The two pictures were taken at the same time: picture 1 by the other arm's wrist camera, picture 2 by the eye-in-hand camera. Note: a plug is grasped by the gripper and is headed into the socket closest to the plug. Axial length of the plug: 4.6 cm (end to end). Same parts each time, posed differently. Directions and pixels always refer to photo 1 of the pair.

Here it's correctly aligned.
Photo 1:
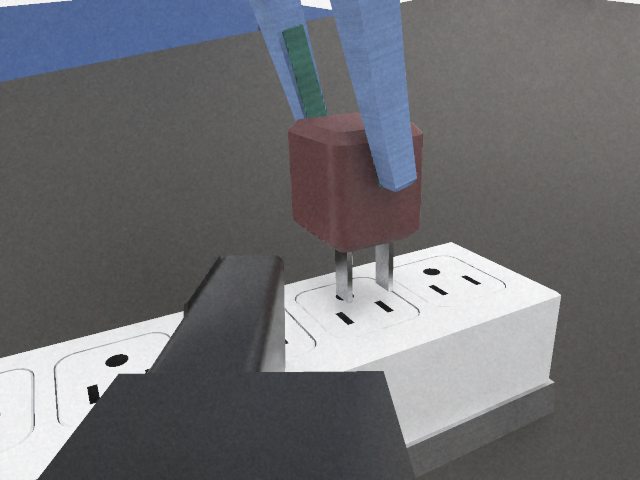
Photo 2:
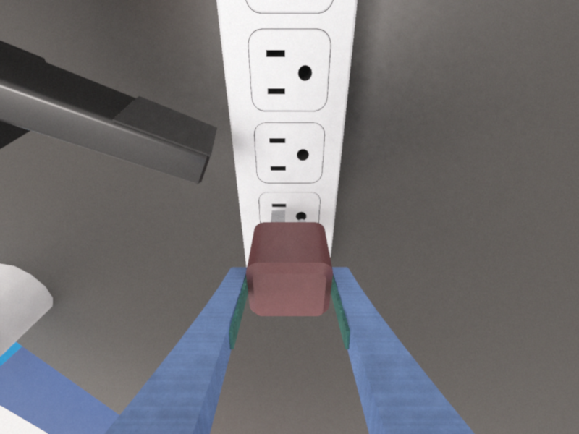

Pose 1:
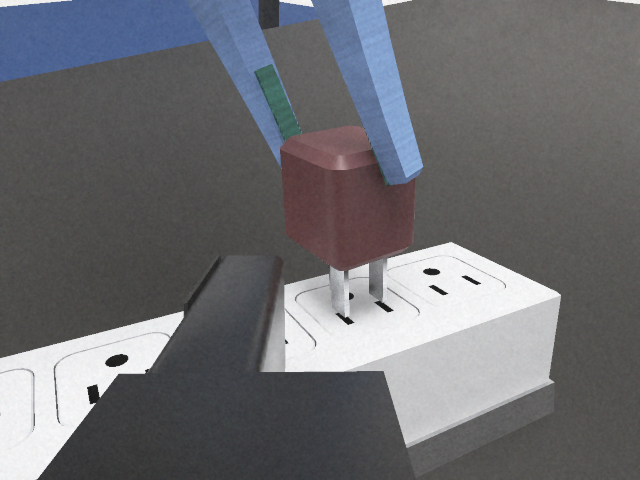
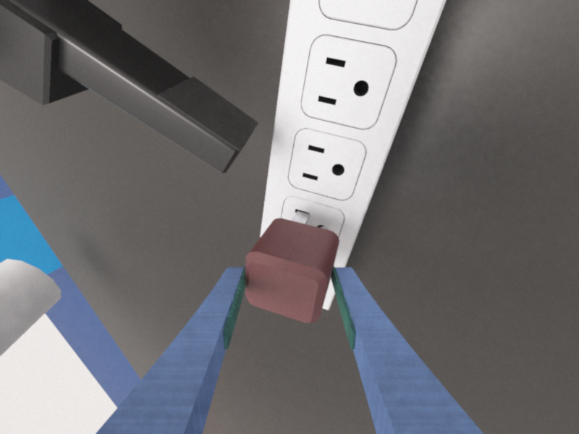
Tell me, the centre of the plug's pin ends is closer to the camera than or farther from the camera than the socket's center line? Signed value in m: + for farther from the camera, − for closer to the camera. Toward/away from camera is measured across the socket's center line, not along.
+0.0008

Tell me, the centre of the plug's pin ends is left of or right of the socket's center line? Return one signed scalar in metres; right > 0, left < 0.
-0.0017

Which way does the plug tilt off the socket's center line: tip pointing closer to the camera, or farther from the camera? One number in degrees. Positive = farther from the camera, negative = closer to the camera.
+3

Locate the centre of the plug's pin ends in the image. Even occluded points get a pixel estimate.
(349, 297)

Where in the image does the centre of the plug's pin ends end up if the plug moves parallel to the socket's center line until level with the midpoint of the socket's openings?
(349, 303)

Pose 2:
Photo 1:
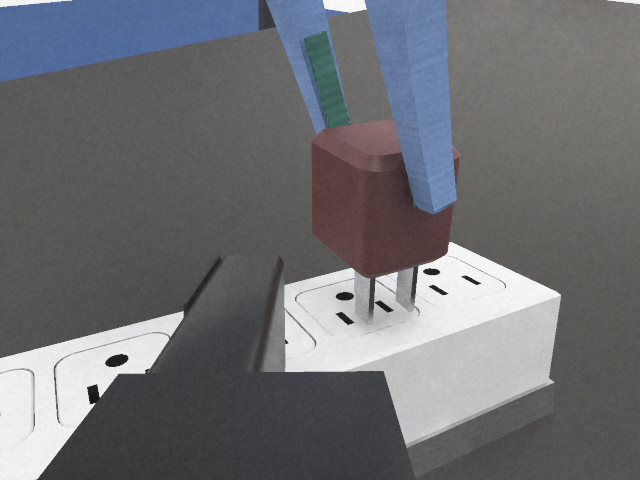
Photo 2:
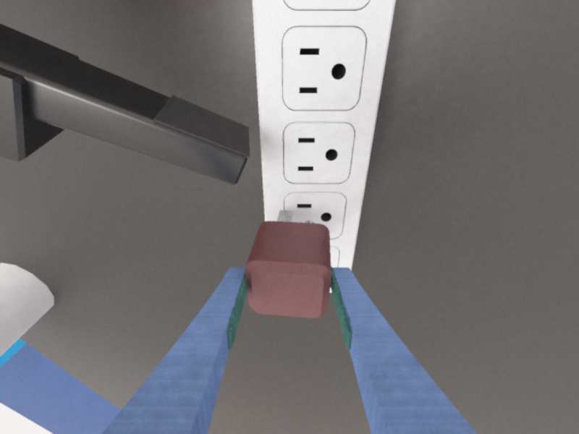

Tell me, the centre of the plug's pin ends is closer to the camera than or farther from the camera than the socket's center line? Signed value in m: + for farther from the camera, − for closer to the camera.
-0.0070

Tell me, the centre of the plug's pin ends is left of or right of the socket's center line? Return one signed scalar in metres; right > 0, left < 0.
+0.0051

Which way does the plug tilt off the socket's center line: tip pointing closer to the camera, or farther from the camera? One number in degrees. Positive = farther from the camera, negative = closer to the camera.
+5

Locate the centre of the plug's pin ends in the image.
(373, 303)

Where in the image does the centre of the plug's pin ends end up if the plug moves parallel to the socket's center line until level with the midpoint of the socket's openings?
(373, 317)

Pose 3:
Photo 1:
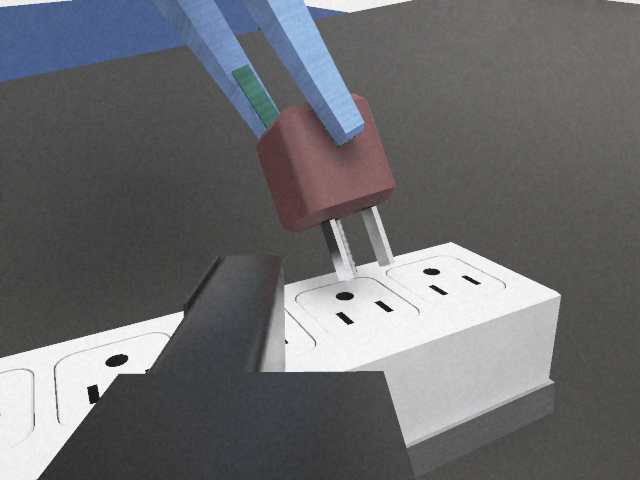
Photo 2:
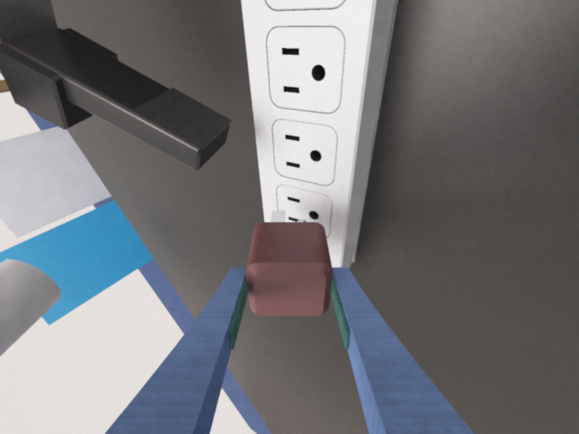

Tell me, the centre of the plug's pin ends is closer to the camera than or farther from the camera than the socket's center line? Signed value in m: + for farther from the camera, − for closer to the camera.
-0.0021

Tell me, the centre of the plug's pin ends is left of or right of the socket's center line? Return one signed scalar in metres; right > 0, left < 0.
+0.0012

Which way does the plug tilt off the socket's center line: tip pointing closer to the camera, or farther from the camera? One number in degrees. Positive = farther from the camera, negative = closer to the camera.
-21

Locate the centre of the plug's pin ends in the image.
(359, 274)

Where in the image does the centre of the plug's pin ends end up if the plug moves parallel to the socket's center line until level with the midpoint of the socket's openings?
(359, 308)

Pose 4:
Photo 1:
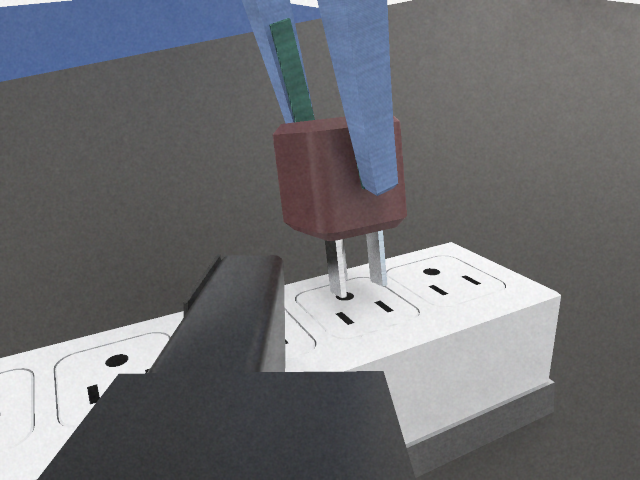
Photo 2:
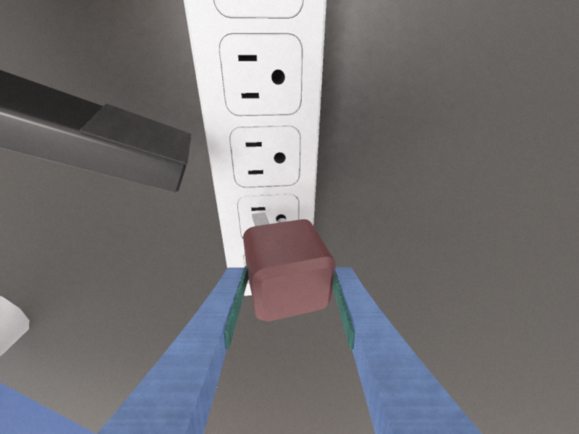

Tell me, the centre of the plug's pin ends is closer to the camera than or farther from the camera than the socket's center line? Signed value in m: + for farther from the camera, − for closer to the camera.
-0.0008

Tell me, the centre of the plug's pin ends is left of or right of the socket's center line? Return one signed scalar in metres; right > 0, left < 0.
-0.0014

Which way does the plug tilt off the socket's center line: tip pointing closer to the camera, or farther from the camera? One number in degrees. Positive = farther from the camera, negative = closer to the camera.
-9

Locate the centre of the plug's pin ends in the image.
(349, 285)

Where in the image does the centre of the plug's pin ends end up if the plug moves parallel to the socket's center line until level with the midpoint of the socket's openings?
(350, 306)
